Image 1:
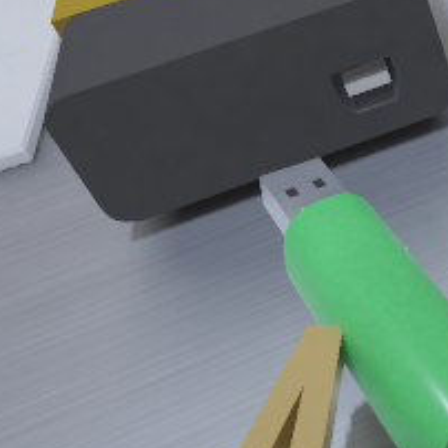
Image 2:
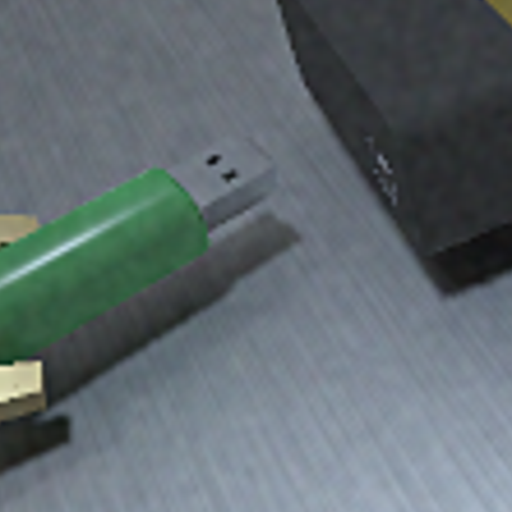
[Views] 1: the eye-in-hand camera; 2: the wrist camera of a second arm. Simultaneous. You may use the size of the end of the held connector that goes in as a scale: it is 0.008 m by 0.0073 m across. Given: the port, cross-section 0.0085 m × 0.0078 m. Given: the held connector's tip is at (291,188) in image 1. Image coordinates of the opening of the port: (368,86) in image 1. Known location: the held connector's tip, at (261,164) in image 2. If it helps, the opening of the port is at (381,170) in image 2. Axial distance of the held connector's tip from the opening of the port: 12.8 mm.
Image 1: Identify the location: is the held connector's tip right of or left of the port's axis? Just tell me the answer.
left
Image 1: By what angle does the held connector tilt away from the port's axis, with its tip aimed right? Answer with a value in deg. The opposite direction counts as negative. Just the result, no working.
-17
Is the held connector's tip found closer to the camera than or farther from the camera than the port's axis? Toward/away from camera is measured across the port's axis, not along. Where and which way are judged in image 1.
farther
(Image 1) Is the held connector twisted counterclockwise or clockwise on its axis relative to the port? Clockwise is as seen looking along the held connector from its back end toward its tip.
clockwise
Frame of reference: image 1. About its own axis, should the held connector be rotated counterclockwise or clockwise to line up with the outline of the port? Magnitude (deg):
15° counterclockwise
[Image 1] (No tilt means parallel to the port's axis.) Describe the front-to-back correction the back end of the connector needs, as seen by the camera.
Leaning away from the camera
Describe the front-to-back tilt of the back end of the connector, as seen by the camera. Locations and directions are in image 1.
Leaning toward the camera
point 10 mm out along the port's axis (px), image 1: (380,128)
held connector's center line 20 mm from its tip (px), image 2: (127,239)
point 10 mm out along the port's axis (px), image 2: (308,197)
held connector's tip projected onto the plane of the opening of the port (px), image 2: (350,132)
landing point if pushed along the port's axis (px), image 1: (283,130)
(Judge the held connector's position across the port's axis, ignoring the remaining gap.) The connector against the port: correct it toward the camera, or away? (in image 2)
toward the camera
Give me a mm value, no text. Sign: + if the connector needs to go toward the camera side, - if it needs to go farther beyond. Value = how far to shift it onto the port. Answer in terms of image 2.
12.0
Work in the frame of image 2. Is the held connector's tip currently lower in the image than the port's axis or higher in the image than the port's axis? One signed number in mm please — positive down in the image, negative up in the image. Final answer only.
-6.3
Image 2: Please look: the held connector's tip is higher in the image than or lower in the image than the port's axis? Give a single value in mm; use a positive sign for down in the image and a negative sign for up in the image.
-6.3
